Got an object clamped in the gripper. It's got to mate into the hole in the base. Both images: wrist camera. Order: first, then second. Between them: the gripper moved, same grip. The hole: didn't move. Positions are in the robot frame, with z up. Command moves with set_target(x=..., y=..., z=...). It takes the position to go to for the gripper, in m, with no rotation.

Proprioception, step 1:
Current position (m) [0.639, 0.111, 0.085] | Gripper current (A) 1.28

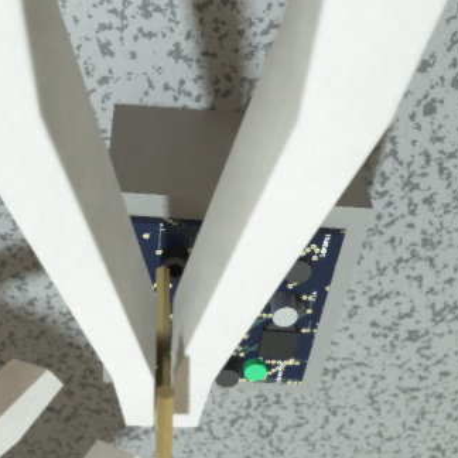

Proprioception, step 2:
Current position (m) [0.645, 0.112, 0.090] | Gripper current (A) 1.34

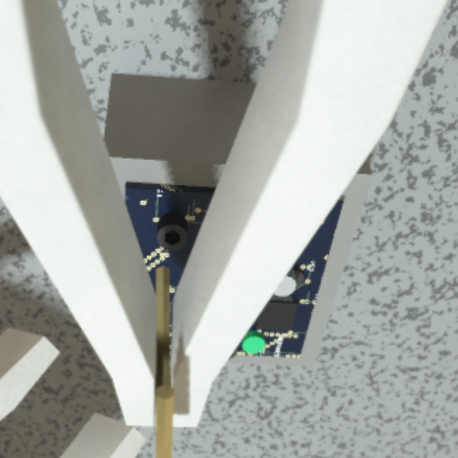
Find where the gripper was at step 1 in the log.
[0.639, 0.111, 0.085]
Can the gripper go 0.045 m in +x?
set_target(x=0.690, y=0.112, z=0.090)
